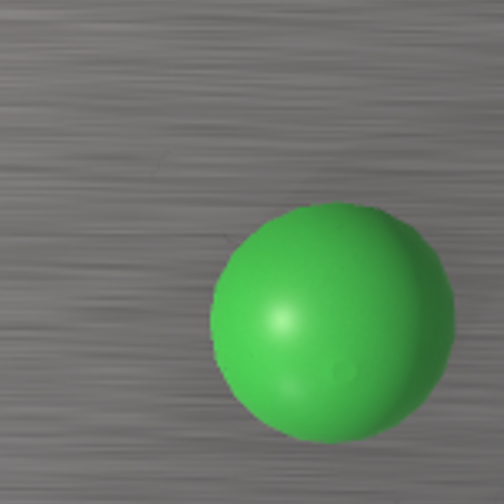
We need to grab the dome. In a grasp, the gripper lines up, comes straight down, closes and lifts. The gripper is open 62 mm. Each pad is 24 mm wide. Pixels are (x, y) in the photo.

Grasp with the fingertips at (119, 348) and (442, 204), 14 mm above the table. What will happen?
It slips out of the fingers as they lift.
